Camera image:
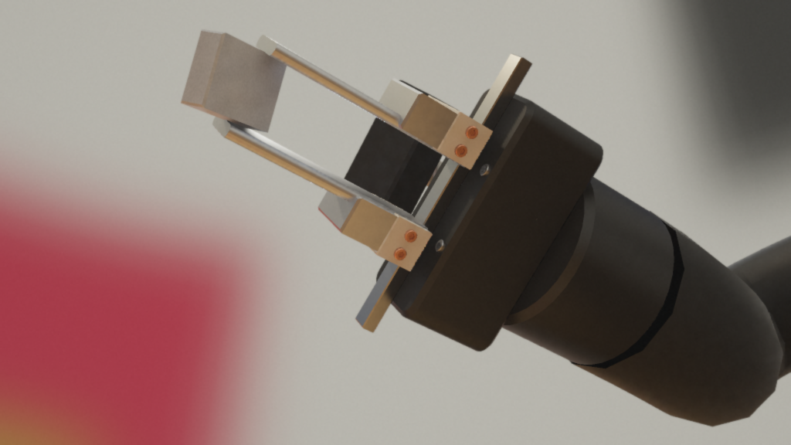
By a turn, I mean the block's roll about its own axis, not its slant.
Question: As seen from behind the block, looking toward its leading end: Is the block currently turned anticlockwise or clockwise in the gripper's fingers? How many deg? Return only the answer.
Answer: 16.6° clockwise
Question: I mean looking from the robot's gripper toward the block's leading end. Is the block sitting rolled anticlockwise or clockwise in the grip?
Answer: clockwise
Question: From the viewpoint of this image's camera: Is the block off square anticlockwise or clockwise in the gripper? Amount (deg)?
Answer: 16.6° anticlockwise
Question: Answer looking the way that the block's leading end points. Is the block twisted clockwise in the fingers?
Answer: yes
